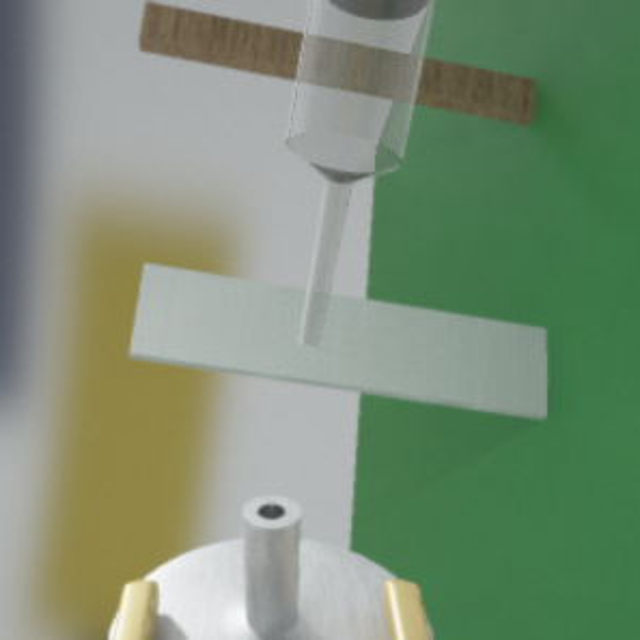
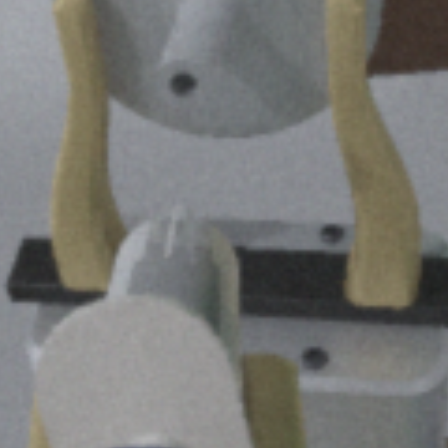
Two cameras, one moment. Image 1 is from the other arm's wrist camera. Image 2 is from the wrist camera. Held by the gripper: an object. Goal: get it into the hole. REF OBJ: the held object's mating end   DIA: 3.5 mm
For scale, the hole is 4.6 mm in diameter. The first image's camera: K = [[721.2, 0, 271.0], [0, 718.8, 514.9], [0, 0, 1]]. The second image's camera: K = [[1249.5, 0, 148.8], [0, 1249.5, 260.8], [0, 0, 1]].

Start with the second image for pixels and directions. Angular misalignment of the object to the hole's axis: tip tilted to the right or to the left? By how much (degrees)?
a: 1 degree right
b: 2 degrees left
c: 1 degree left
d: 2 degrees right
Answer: b
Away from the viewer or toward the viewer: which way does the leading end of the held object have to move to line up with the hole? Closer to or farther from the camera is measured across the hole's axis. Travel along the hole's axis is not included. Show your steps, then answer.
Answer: The second image: tip at (182,215), hole at (184,85)
The first image: tip at (307,347), hole at (271,511)
Let g be the gap along the axis, d the offset away from the second image's camera, and s the offset to the right in the second image
s ≈ 5.4 mm
In the second image it looks 16.8 mm out along the axis: 0.58 g + 0.81 d - 0.02 s = 16.8
In the first image it looks 21.6 mm out along the axis: 0.83 g - 0.52 d - 0.18 s = 21.6
Solving: g = 27.8 mm, d = 1.0 mm
Final answer: Toward
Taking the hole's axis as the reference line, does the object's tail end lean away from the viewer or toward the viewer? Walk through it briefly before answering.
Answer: If it were straight, the object would be seen about 41° from end-on
It's seen about 17° from end-on
Its tail end leans 41 - 17 = 24° toward the viewer, so its tip points away from the viewer
Final answer: Toward
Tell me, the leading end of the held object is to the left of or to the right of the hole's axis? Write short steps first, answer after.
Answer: Tip at (182,215), hole at (184,85)
Gap along the axis ≈ 27.8 mm
Pushed straight in, it lands at (216,100)
Its miss has a component of 35.2 px to the right
Scale that way ≈ 6.54 px/mm
Offset = 35.2 / 6.54 = 5.4 mm
Final answer: Right
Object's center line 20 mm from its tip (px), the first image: (337,187)
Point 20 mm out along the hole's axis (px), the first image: (271,393)
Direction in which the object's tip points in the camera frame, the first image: [-0.18, 0.96, 0.20]
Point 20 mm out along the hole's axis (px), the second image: (158,164)
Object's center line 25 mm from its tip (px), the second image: (176,276)
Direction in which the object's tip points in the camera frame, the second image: [0.06, -0.32, 0.94]
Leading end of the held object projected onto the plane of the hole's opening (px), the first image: (302,521)
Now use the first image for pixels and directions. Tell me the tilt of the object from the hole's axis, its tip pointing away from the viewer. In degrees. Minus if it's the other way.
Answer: -23
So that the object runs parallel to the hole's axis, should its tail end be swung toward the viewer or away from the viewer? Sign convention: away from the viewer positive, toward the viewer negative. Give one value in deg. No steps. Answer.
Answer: -23
